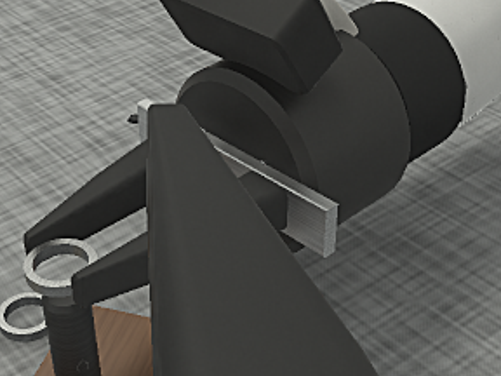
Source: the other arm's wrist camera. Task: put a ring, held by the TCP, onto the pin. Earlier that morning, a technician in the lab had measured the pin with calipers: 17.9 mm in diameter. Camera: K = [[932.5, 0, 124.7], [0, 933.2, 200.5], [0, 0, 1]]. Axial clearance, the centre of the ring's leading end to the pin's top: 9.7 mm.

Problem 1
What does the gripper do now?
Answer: It's lined up and straight, so guide it straight on.
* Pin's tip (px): (65, 293)
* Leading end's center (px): (62, 272)
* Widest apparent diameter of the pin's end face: 38 px
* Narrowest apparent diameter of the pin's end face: 25 px
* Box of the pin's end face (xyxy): [46, 280, 84, 306]
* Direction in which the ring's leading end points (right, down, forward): [0.08, 0.80, 0.59]
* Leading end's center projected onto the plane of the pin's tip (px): (65, 293)
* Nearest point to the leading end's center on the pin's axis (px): (62, 272)
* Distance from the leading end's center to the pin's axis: 0.2 mm
